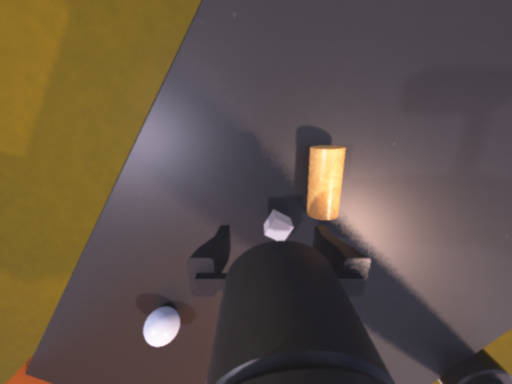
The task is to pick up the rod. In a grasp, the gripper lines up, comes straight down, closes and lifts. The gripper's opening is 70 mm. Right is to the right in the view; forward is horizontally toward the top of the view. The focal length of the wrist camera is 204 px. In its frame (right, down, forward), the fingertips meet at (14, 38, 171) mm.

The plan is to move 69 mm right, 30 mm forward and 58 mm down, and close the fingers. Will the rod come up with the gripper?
Yes

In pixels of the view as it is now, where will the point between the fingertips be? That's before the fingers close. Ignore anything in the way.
(333, 183)

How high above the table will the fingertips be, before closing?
8 mm

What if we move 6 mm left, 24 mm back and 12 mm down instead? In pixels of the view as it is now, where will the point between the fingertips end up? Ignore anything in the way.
(264, 253)

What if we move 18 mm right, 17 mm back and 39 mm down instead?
(285, 231)
